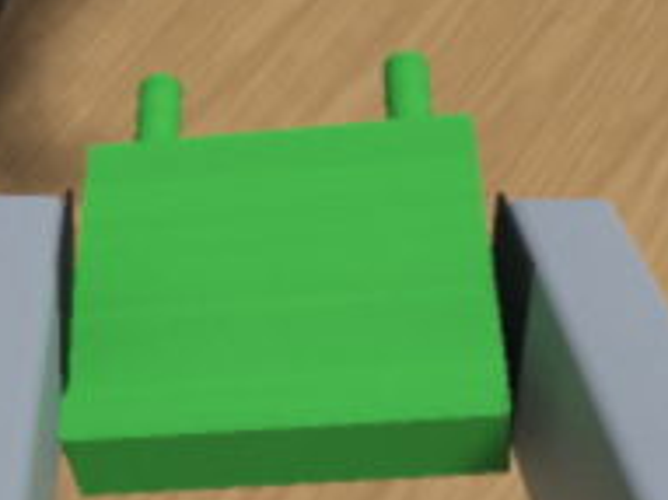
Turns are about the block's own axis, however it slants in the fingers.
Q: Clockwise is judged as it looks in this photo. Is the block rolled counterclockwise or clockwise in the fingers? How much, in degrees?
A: Counterclockwise, 9.9 deg
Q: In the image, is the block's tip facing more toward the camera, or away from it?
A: Away
